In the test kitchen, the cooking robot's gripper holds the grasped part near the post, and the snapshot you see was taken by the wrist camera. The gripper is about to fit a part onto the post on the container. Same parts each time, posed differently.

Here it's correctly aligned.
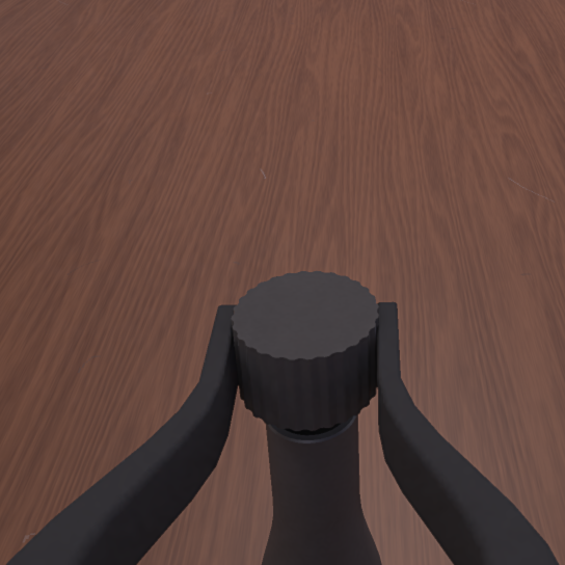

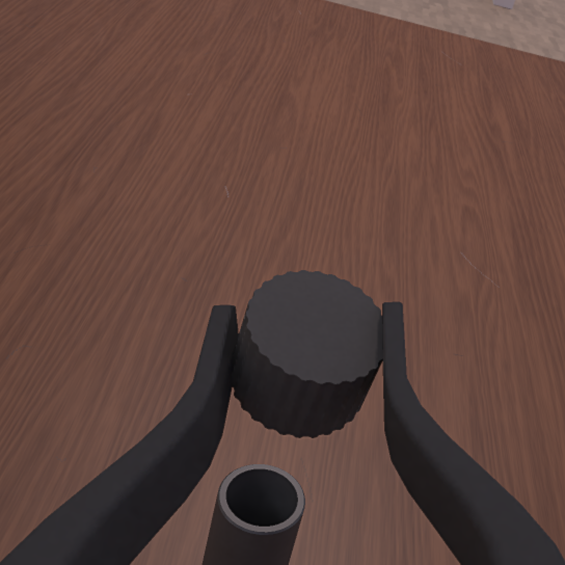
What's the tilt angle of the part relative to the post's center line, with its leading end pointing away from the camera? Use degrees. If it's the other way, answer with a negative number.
+10.1
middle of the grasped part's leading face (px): [298, 378]
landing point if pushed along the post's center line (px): [270, 488]
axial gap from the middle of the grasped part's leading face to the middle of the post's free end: 24 mm

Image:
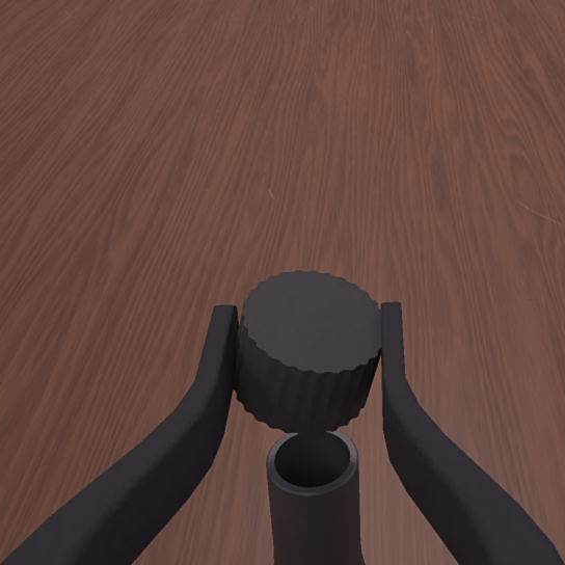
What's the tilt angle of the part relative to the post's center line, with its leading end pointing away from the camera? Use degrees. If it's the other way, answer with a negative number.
+7.2
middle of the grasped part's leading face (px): [300, 379]
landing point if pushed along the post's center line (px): [304, 440]
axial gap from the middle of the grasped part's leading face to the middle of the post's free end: 12 mm

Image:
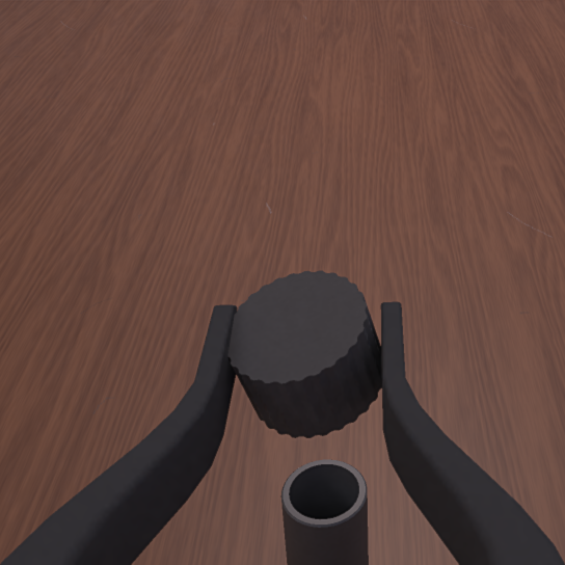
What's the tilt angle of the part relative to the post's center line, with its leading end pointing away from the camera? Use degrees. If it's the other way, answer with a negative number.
+9.1
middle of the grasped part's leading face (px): [319, 378]
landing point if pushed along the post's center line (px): [324, 492]
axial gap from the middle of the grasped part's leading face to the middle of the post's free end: 24 mm

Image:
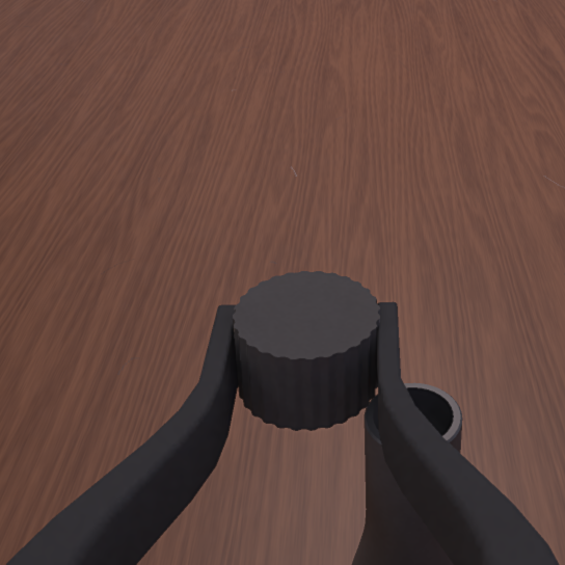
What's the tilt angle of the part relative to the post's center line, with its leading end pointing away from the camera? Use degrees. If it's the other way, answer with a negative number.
-0.1
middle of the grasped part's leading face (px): [308, 380]
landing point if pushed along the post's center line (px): [309, 384]
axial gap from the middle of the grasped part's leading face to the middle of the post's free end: 1 mm

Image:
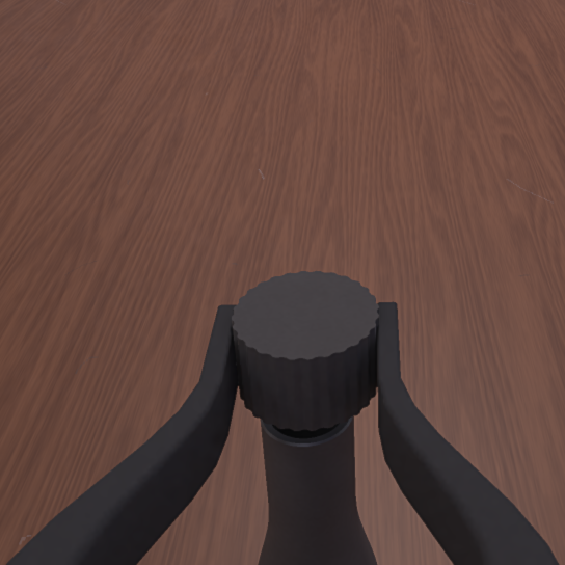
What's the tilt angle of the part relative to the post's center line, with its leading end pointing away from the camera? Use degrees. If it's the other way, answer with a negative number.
0.0
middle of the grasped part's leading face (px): [309, 380]
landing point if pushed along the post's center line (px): [311, 408]
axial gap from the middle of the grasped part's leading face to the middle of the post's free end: 5 mm
